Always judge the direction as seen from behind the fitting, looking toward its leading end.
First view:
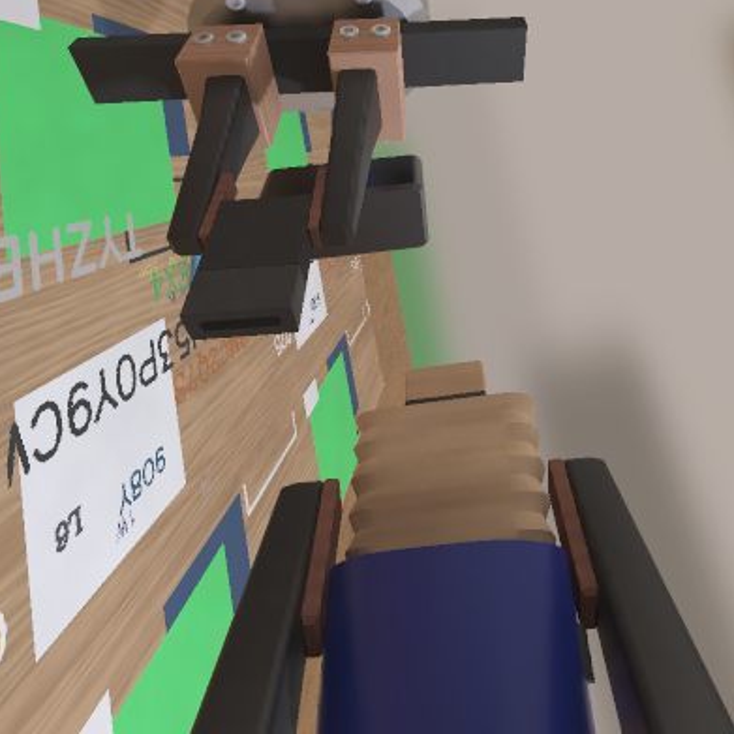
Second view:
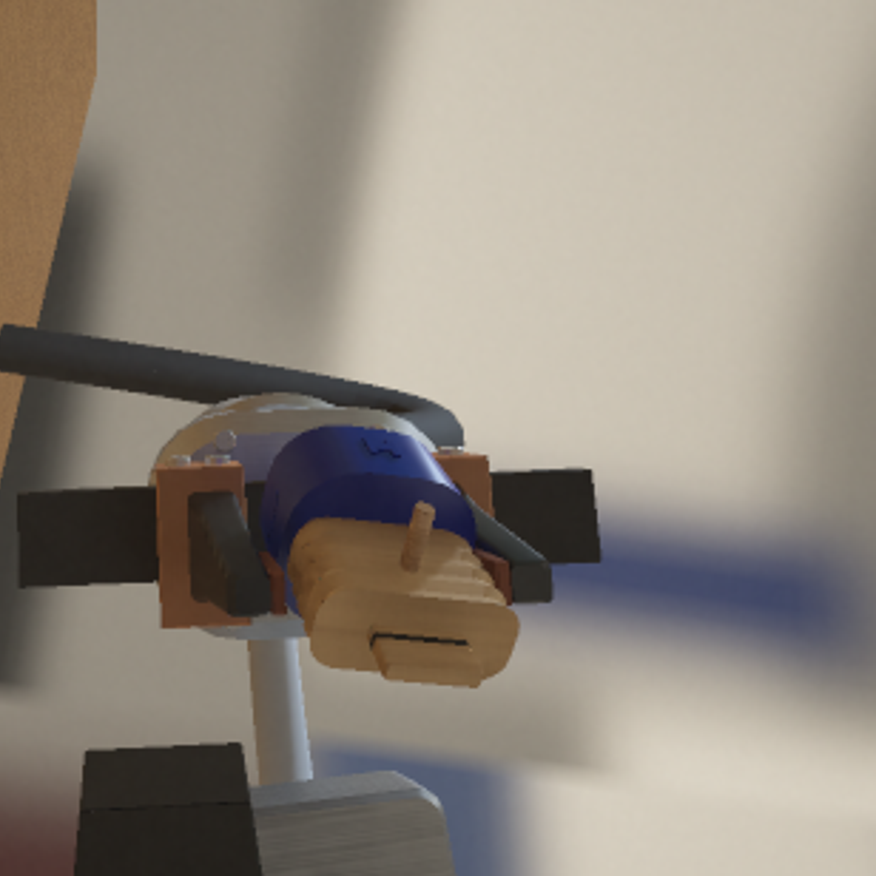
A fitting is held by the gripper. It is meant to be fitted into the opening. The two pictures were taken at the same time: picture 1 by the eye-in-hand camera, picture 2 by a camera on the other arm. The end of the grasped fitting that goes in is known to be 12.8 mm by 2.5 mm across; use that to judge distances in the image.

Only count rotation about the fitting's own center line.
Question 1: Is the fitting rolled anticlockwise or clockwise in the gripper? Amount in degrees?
10° anticlockwise

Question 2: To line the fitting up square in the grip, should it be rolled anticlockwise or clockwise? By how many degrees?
10° clockwise
